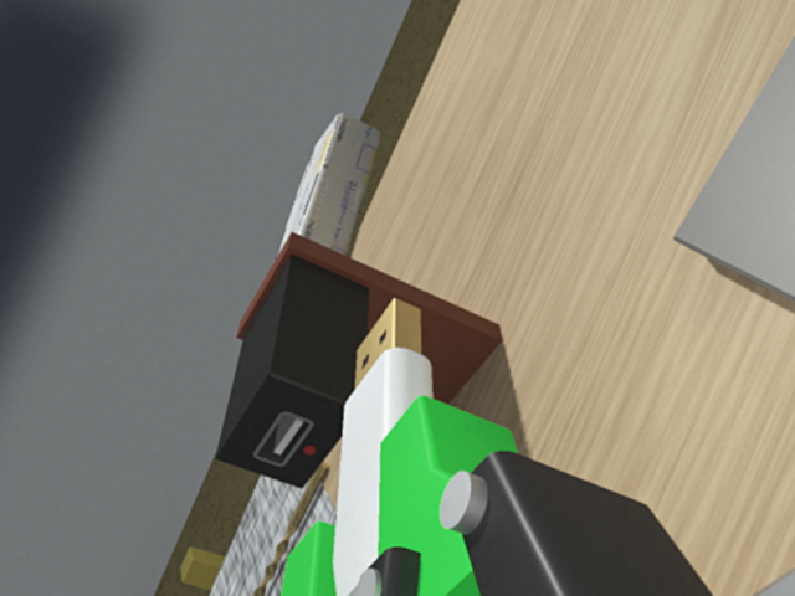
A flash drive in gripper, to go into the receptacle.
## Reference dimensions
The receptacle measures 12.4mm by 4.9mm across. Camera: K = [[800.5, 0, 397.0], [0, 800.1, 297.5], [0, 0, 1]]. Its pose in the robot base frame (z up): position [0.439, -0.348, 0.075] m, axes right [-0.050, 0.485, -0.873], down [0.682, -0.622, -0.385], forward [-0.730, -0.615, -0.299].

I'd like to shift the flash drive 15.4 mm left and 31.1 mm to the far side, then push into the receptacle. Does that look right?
Yes. It's already straight, so go ahead.
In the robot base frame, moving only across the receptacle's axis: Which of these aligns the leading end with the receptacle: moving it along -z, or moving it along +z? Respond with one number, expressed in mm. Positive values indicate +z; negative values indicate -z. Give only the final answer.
2.4
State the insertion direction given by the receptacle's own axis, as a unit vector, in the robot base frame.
[-1.00, -0.10, 0.00]
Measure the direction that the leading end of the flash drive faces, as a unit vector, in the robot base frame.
[-1.00, -0.10, 0.00]
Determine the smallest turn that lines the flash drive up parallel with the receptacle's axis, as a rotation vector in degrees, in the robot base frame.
[0, 0, 0]
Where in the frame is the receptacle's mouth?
(282, 439)
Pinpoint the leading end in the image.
(388, 329)
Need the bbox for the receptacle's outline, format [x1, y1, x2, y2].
[256, 413, 310, 464]
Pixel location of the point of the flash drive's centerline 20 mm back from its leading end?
(386, 428)
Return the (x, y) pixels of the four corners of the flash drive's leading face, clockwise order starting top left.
(394, 296), (421, 308), (382, 360), (356, 350)
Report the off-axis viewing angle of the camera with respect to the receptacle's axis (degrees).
49°
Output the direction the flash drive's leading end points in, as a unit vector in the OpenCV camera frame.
[0.00, -0.62, 0.79]
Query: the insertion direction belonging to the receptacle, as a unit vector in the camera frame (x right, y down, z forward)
[0.00, -0.62, 0.79]
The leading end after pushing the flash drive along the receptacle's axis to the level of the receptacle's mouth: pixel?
(388, 313)
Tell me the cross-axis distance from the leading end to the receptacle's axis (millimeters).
34.6 mm
